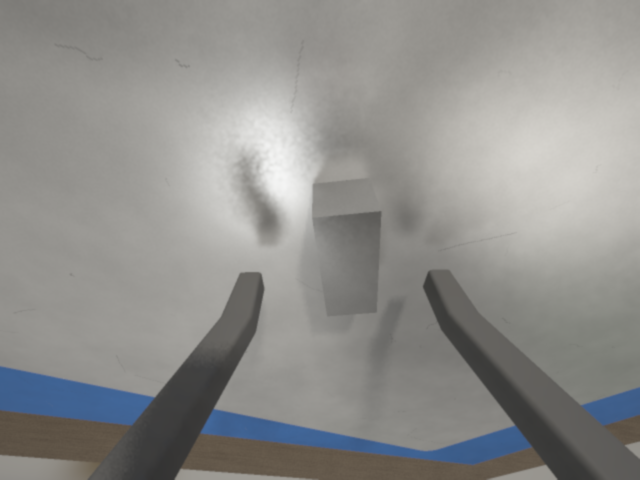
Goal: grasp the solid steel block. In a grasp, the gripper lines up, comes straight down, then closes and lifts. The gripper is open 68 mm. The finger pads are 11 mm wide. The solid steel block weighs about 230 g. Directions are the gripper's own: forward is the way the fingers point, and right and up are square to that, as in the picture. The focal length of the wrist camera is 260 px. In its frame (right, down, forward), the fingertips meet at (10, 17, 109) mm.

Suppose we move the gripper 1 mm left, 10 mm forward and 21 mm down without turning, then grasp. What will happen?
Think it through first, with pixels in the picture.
Open fingertips: (270, 294) and (406, 292)
Their height above the table: 11 mm
Way in: clear.
The fingers overlap it by 14 mm from their tips.
Width at the pads: 22 mm
Once gripped, the pads press on it head-on.
Weight: about 230 g
Center of mass: (346, 252), 27 mm horizontally from the middle of where it's gripped
The pads can hold that.
Answer: It's held firmly, and lifts cleanly.

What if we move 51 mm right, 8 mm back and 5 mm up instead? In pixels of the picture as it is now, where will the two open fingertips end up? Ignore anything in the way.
(392, 287) and (568, 285)
